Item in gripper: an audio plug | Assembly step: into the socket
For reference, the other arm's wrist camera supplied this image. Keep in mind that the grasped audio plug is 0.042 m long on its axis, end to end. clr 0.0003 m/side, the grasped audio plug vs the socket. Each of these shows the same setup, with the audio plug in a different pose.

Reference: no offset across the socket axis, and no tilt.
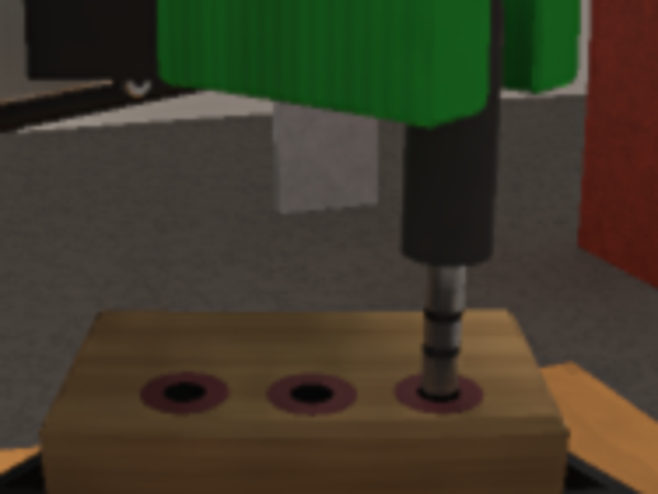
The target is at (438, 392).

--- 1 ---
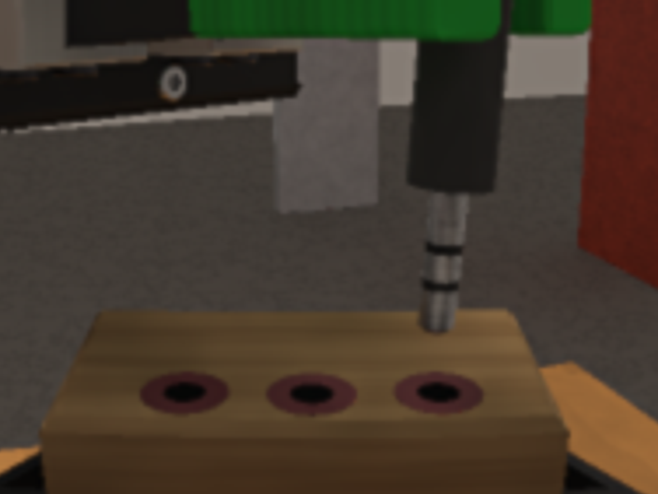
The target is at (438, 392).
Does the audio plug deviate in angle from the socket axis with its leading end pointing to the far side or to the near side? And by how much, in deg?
Near side, 5°

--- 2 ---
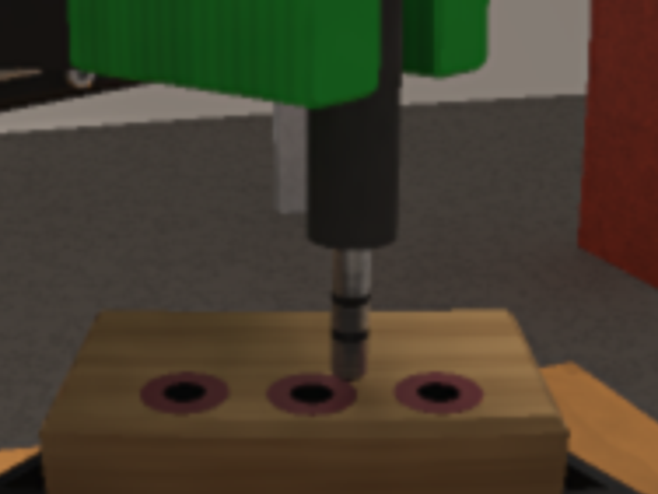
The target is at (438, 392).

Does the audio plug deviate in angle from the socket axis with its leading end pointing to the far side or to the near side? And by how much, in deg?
0°
